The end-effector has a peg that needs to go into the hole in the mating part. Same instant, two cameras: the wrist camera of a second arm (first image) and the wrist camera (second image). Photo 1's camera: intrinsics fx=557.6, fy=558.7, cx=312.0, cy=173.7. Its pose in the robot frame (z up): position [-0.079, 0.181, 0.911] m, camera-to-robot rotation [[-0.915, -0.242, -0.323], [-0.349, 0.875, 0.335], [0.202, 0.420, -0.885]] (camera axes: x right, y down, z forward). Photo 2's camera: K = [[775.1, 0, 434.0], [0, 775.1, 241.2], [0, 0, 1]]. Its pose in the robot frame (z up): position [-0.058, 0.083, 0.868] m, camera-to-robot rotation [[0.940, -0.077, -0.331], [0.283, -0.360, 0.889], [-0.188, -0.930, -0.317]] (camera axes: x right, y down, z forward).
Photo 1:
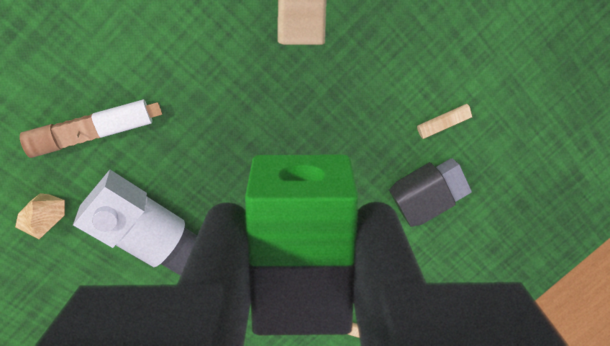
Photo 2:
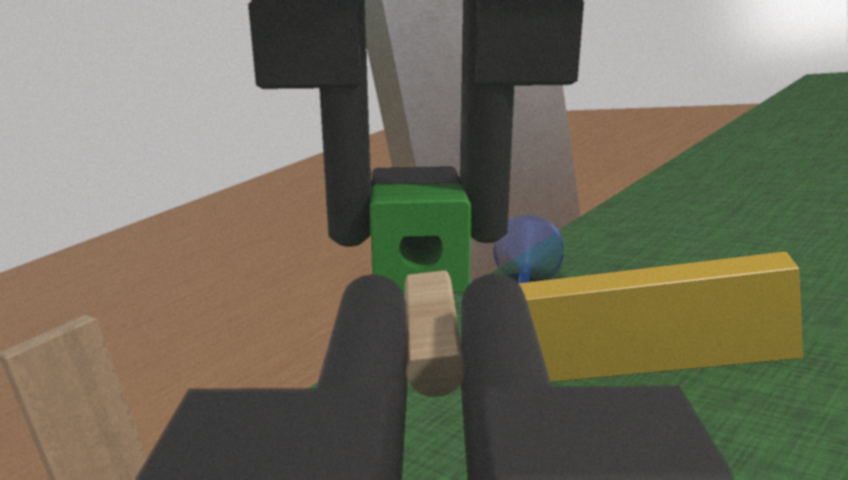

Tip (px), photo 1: (301, 41)
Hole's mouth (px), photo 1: (301, 174)
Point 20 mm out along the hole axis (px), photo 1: (301, 67)
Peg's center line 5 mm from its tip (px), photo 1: (302, 10)
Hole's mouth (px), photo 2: (421, 248)
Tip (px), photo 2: (428, 284)
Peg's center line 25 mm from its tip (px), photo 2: (434, 359)
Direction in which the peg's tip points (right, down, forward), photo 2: [-0.04, -0.35, 0.94]
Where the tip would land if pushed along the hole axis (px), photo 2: (420, 237)
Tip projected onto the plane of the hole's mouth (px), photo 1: (301, 179)
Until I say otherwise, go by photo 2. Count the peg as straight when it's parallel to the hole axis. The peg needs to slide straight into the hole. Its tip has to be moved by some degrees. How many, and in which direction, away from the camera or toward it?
2 degrees, away from the camera.
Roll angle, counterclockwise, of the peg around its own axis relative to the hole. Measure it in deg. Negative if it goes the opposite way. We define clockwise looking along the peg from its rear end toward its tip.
+6
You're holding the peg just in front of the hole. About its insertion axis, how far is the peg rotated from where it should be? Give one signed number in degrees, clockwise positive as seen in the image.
-6°
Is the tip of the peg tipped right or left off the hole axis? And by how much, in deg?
Right, 2°
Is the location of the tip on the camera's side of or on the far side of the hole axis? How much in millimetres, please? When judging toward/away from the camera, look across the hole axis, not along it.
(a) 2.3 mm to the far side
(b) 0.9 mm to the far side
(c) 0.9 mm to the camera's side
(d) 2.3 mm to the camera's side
d
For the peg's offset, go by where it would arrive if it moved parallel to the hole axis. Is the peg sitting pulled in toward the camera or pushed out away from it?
Pulled in toward the camera, 2.3 mm.
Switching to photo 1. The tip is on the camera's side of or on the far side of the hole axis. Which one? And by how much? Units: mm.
Camera's side, 2.3 mm
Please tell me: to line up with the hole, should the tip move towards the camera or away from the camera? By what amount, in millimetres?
Away, 2.3 mm
